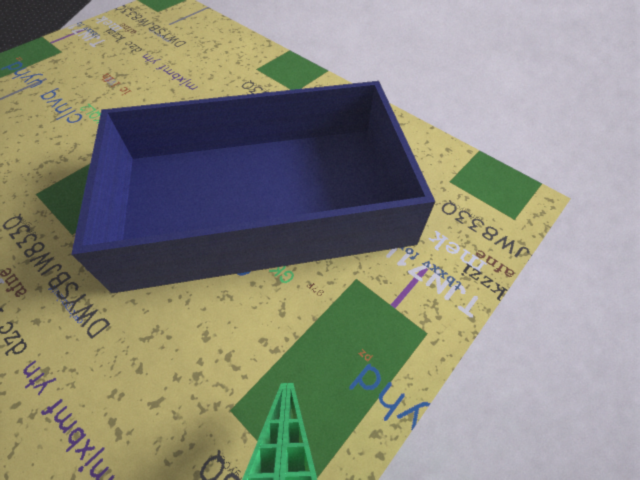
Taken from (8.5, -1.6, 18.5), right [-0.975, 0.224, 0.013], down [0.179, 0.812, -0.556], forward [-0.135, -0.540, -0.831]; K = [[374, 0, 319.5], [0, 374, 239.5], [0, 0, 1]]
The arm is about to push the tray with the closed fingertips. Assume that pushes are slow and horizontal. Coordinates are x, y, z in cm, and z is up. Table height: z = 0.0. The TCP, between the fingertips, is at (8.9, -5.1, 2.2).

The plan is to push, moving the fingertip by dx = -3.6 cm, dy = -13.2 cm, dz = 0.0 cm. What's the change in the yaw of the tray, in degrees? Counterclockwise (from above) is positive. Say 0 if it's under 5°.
29
